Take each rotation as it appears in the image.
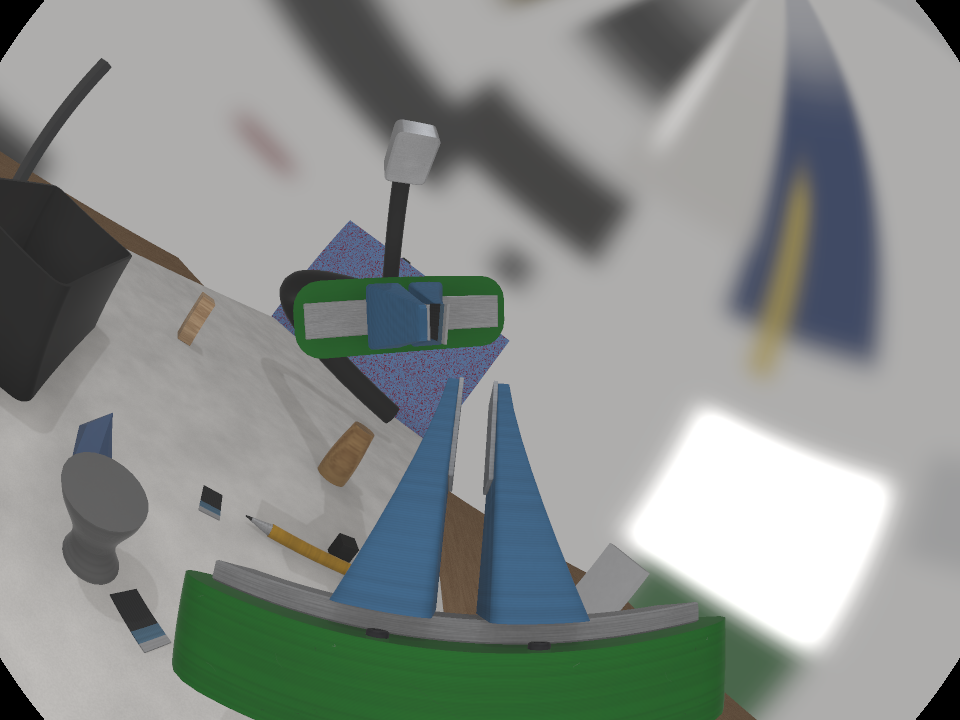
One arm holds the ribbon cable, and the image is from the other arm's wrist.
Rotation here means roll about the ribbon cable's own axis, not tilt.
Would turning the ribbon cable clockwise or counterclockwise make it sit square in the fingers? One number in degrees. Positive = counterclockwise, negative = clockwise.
+6
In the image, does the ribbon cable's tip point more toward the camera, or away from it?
Toward
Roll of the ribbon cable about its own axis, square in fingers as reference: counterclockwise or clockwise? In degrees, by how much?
Clockwise, 6°
